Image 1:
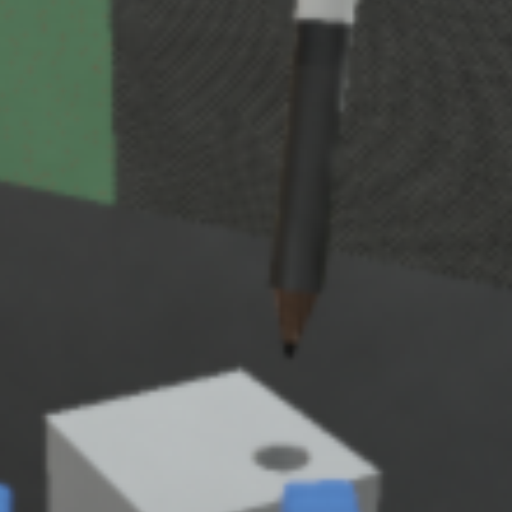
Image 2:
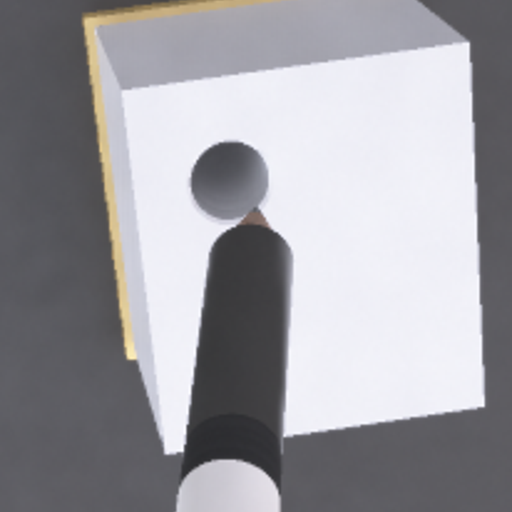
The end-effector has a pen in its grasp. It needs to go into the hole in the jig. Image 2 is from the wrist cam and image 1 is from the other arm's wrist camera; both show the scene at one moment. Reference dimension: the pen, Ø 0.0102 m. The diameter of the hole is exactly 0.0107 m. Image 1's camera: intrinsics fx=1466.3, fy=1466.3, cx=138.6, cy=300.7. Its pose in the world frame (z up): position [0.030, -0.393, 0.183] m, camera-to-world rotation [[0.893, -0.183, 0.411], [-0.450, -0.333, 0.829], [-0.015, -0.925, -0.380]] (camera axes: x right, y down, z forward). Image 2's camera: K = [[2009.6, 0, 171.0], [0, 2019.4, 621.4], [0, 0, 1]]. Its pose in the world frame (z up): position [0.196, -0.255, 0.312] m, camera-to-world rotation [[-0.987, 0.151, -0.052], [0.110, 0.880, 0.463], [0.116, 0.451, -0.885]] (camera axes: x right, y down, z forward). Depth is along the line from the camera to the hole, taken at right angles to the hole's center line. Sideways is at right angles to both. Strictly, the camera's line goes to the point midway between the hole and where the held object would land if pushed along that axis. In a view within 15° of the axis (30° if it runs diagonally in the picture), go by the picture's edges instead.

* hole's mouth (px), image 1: x=281, y=456
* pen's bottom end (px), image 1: x=288, y=358
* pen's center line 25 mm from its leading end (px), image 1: x=302, y=224
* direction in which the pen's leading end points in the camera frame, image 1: [-0.09, 0.99, 0.12]
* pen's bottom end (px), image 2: x=255, y=210
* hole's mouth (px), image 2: x=230, y=181
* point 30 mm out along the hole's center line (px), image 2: x=265, y=246
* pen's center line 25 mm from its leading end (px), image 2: x=246, y=313
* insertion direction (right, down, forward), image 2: [-0.12, -0.45, 0.88]
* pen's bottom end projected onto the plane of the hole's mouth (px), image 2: x=230, y=166
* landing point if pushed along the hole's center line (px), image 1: x=286, y=461

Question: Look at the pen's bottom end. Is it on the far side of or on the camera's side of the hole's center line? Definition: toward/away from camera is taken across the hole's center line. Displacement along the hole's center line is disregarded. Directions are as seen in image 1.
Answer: camera's side

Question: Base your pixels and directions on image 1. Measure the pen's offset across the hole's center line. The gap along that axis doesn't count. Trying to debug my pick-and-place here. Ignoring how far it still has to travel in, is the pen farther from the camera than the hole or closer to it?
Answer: Closer

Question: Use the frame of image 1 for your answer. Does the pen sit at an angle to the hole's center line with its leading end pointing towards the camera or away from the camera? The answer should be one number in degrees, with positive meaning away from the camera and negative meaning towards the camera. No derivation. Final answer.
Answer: -16

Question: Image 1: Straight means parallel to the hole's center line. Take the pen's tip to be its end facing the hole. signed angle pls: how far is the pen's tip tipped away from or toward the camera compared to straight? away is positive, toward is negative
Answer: -16°

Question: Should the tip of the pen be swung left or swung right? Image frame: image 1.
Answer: It should be swung right.

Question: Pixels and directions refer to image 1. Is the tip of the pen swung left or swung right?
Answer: It's swung left.
